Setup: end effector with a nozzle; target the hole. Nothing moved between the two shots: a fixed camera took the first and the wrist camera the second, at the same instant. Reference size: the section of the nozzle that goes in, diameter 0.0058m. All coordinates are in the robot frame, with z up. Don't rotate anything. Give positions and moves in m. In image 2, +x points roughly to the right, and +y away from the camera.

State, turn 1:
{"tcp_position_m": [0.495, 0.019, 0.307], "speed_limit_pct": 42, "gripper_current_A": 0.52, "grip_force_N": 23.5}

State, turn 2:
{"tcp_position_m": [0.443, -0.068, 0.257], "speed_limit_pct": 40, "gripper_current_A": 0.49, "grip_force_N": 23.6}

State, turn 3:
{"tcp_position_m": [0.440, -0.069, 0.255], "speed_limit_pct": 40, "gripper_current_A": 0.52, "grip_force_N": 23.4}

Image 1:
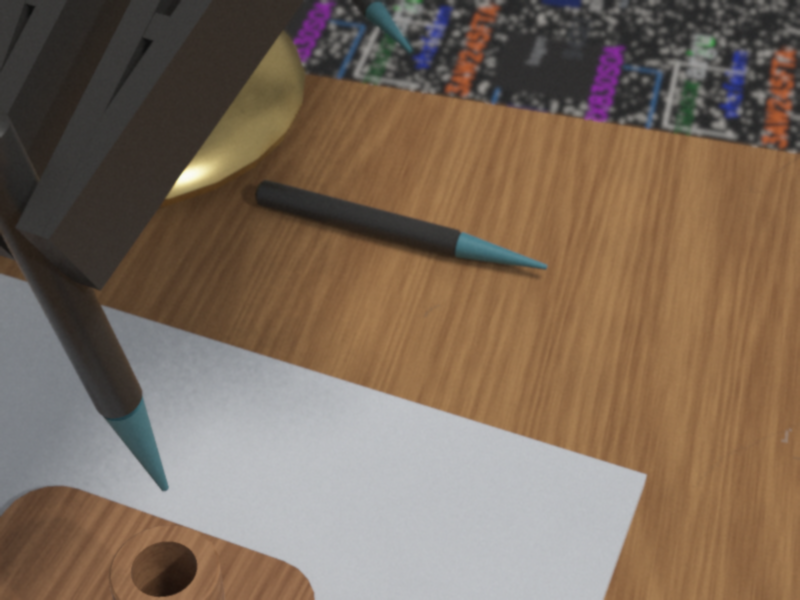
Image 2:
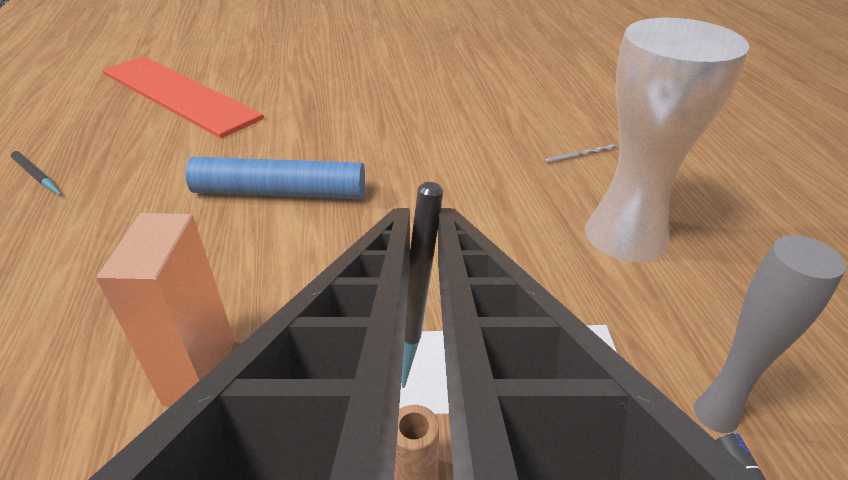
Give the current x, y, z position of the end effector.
[0.440, -0.069, 0.255]
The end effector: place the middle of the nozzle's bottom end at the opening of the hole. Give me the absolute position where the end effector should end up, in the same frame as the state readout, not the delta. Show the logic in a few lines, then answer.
Now at [0.440, -0.069, 0.255]
Move by [0.003, 0.000, -0.022]
x: 0.440 + 0.003 = 0.443
y: -0.069 + 0.000 = -0.069
z: 0.255 - 0.022 = 0.233
Final answer: [0.443, -0.069, 0.233]
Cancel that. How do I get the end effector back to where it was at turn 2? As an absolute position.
[0.443, -0.068, 0.257]
